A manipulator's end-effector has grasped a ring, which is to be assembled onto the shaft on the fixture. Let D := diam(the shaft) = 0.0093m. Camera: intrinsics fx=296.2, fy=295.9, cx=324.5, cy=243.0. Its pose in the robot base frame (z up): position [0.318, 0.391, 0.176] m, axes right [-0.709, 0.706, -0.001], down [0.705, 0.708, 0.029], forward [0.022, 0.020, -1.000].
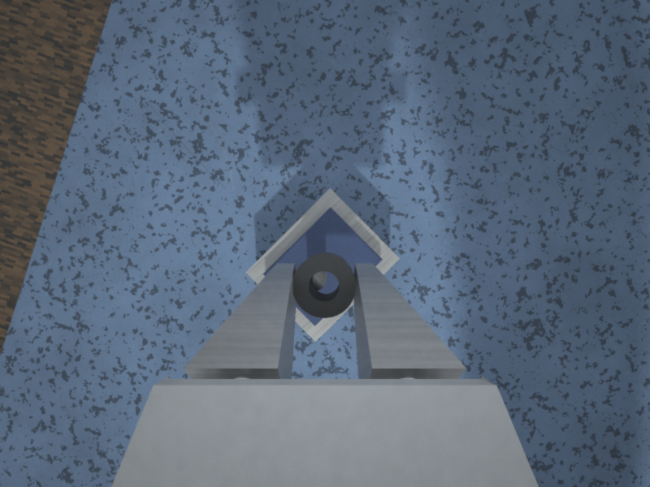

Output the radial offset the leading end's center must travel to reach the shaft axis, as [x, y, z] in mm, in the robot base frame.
[2.9, -3.2, 0.0]

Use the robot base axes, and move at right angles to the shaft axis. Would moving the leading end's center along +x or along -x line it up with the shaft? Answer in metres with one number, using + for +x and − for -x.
0.0029
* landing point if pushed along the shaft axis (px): (325, 279)

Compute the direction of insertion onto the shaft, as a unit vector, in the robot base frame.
[0.00, 0.00, -1.00]
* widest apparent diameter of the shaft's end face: 24 px
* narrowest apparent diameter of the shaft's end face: 23 px
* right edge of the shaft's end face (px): (326, 278)

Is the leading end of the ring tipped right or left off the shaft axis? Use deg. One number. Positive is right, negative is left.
3
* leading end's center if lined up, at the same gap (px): (314, 279)
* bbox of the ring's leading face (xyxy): [298, 252, 353, 308]
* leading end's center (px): (325, 280)
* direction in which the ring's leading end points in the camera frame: [0.05, -0.03, 1.00]
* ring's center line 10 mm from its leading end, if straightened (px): (325, 284)

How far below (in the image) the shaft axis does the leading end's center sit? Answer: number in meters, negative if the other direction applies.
0.0002
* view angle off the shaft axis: 9 degrees
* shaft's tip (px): (314, 278)
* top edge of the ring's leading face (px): (325, 252)
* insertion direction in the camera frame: [0.00, -0.03, 1.00]
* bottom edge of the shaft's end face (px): (314, 290)
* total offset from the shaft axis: 0.0044 m
